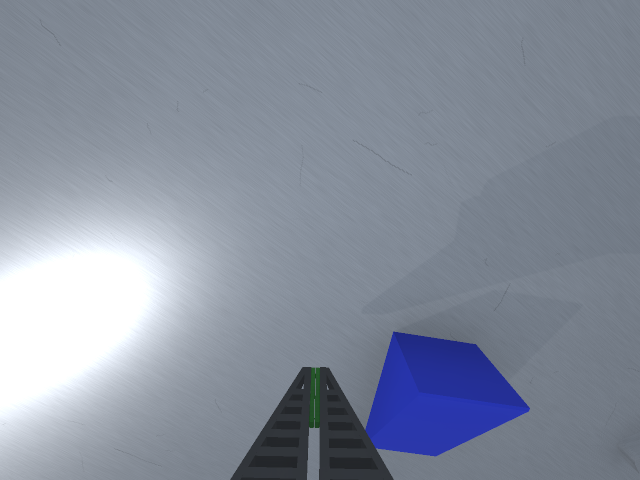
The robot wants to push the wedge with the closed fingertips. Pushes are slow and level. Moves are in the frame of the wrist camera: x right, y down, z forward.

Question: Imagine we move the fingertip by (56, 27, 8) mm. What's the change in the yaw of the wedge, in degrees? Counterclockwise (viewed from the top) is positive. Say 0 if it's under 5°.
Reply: 0
